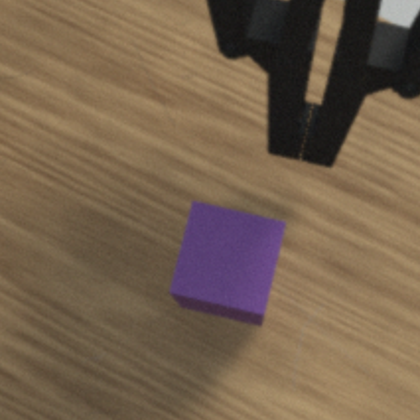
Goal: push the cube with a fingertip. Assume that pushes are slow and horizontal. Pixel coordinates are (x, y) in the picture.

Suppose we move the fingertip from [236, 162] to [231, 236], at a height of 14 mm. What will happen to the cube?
It slides along with almost no turn.
